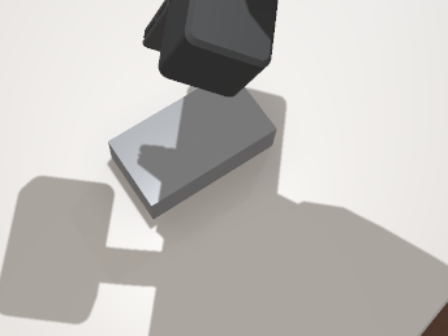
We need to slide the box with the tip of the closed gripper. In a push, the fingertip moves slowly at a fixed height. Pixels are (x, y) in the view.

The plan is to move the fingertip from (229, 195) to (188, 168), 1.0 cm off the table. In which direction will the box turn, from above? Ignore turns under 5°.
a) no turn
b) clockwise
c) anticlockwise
b
